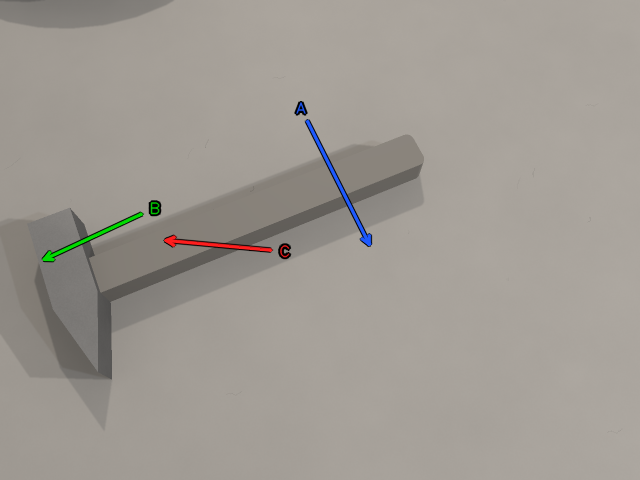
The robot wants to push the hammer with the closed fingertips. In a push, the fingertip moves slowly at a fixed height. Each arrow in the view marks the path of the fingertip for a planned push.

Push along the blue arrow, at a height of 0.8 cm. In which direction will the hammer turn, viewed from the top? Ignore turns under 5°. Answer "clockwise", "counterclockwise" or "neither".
clockwise

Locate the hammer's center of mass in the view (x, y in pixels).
[99, 273]
